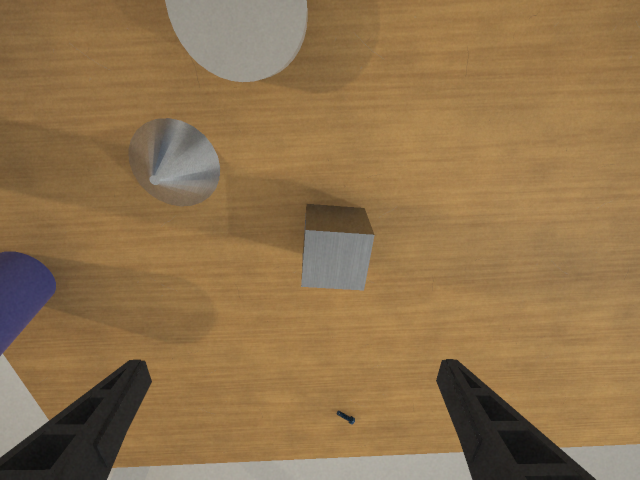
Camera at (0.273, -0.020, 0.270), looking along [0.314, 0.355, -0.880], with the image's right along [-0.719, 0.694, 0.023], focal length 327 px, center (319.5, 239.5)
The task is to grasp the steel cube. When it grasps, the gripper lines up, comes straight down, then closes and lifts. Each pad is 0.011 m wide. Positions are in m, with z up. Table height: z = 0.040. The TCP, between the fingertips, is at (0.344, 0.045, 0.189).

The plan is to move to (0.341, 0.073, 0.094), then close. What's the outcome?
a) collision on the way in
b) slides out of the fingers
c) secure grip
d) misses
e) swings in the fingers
d

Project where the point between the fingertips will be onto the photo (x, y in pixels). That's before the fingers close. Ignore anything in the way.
(336, 266)

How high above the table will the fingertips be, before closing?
0.054 m
